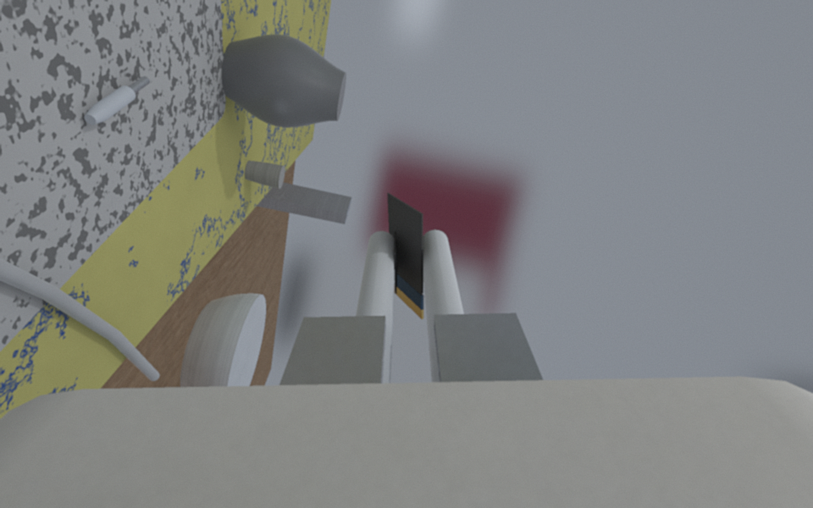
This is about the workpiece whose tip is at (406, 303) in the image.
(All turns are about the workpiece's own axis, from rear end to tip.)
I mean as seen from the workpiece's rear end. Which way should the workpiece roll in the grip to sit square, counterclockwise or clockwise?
clockwise
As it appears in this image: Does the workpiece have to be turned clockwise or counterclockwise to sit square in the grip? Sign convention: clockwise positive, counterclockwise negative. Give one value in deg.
30
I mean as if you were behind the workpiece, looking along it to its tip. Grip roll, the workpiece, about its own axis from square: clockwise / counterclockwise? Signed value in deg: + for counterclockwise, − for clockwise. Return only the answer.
30
